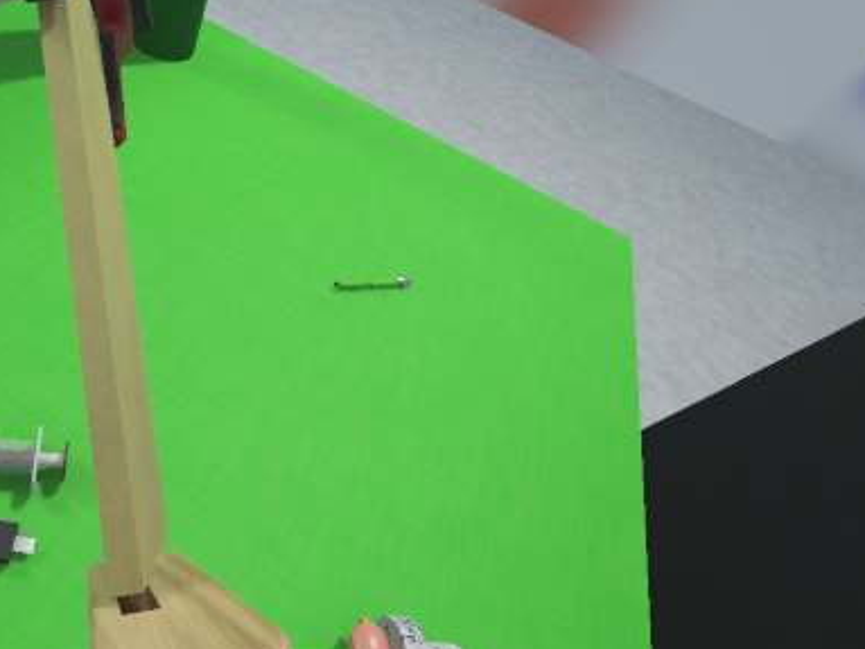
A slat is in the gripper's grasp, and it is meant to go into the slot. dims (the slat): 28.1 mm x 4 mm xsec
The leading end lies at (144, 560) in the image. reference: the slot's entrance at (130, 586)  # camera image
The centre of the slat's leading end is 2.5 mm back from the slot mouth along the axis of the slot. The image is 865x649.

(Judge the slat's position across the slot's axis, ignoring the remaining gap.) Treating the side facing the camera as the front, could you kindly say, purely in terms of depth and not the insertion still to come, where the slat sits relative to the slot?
Behind it

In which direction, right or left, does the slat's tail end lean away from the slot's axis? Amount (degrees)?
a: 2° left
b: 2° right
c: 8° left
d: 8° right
a

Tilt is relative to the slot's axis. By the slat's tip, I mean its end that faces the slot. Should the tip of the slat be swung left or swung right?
It should be swung left.

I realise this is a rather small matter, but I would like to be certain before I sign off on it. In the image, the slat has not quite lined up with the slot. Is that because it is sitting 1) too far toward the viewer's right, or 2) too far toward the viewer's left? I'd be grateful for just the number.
1

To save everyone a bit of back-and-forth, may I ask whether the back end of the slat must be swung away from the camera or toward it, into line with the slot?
Away

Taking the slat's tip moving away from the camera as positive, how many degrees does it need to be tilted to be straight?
-6°

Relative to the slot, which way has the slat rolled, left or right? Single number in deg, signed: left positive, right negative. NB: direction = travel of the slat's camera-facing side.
+15
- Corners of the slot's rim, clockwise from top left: (109, 571), (137, 567), (162, 608), (121, 615)
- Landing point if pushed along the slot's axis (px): (146, 579)
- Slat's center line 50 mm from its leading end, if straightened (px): (113, 229)
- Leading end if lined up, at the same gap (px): (129, 566)
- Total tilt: 6°
